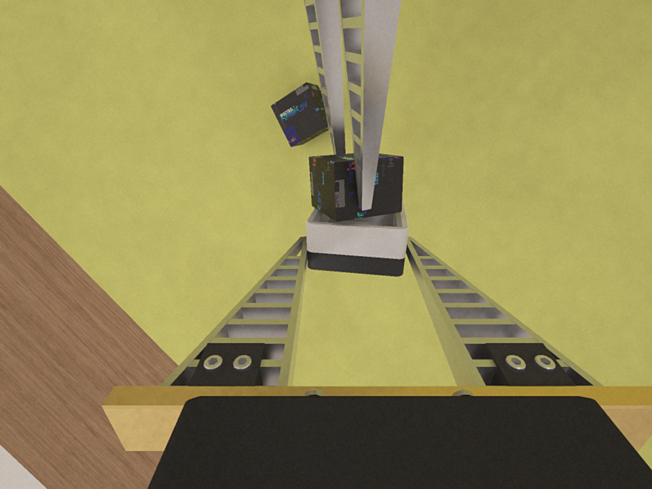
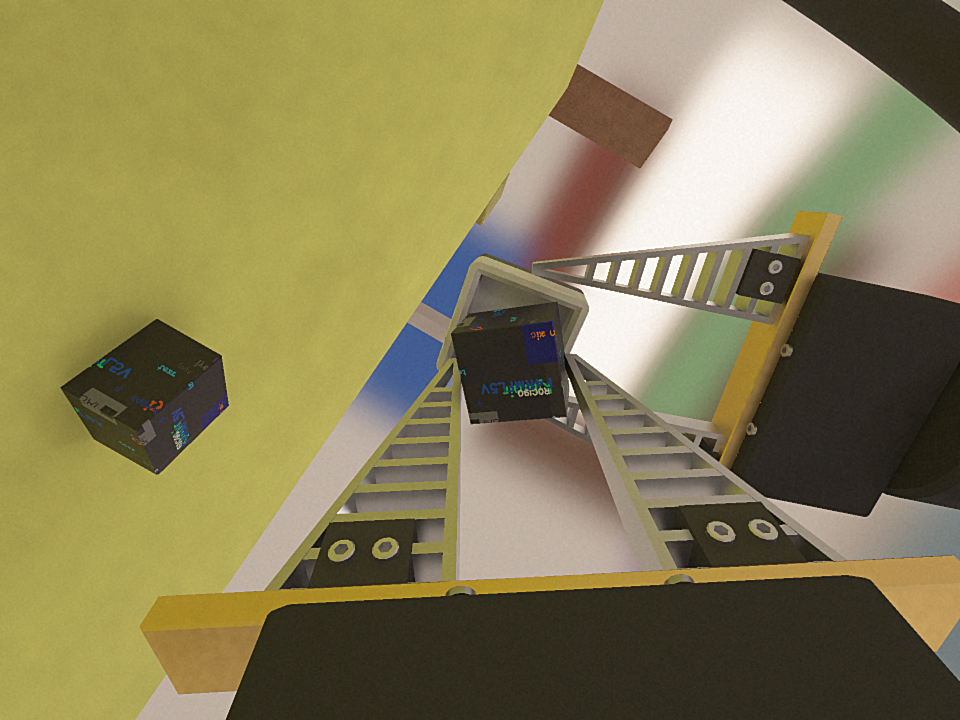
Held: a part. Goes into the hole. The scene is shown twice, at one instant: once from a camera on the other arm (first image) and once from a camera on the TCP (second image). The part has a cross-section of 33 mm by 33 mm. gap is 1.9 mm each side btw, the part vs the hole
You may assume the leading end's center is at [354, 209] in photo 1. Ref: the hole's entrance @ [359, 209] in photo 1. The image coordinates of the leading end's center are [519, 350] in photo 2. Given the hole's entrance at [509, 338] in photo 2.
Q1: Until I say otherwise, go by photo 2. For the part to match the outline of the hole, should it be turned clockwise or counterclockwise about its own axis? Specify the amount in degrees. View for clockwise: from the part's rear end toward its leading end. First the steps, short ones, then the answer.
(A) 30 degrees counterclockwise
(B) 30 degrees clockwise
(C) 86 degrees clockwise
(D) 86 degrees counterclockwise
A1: Across its leading end, its midline runs from [477, 355] to [563, 345]
Matched to the hole, that would run from [478, 333] to [560, 367]
So it's rolled about 30° counterclockwise
Answer: B

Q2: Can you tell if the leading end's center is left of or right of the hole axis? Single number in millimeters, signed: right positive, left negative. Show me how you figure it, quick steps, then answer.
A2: Leading end at [519, 350], hole at [509, 338]
Gap along the axis ≈ 1.9 mm
Pushed straight in, it lands at [519, 348]
Its miss has a component of 11.6 px right
Scale that way ≈ 2.66 px/mm
Offset = 11.6 / 2.66 = 4.4 mm
Answer: 4.4

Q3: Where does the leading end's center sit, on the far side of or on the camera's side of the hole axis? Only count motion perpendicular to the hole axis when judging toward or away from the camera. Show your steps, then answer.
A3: Photo 2: leading end at [519, 350], hole at [509, 338]
Photo 1: leading end at [354, 209], hole at [359, 209]
Let g be the gap along the axis, d the offset away from photo 2's camera, and s the offset to the right in photo 2
s ≈ 4.4 mm
In photo 2 it looks 3.4 mm out along the axis: 0.29 g + 0.96 d - 0.04 s = 3.4
In photo 1 it looks 0.3 mm out along the axis: 0.95 g - 0.04 d - 0.32 s = 0.3
Solving: g = 1.9 mm, d = 3.1 mm
Answer: Far side

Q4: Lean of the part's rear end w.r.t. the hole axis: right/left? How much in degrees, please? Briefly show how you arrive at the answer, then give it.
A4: Leading end at [519, 350]
20 mm back along its center line: [511, 370]
If it were straight, that would be at [516, 368]
The difference has a component of 4.7 px left
At about 3.01 px/mm, that's 4.7 / 3.01 = 1.6 mm
Its rear end leans asin(1.6 / 20) = 5° that way, so its leading end points right
Answer: Left, 5 degrees

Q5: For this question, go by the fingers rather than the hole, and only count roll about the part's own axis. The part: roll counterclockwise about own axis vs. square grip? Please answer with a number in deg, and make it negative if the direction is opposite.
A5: 9
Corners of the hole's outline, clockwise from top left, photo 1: [329, 197], [395, 201], [397, 225], [317, 220]
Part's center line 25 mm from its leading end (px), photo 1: [353, 156]
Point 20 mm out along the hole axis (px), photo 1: [361, 170]
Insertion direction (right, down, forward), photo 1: [-0.01, 0.91, 0.42]
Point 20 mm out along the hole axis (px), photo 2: [505, 355]
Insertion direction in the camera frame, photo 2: [0.11, -0.32, 0.94]
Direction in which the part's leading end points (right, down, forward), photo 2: [0.20, -0.35, 0.92]
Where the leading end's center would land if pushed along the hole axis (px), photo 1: [354, 212]

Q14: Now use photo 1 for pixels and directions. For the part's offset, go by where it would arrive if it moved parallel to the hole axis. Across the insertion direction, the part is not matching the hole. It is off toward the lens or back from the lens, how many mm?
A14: Toward the lens, 4.7 mm.

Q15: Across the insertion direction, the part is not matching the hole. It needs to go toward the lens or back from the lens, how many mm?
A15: Back from the lens, 4.7 mm.
